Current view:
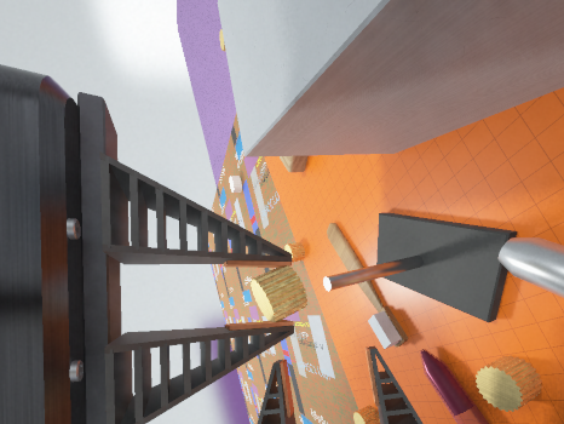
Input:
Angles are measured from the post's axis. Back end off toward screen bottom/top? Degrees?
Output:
Toward screen bottom, 12°

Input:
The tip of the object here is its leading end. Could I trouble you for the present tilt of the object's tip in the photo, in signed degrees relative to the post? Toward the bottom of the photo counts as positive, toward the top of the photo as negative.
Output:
-12°

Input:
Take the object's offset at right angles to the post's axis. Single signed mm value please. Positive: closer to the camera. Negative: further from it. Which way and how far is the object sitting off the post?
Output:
5.5

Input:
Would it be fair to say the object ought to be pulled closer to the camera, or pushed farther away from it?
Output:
pushed

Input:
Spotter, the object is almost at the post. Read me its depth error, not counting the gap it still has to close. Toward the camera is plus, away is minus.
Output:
+5.5 mm

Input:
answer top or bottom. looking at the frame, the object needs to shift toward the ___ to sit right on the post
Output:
bottom
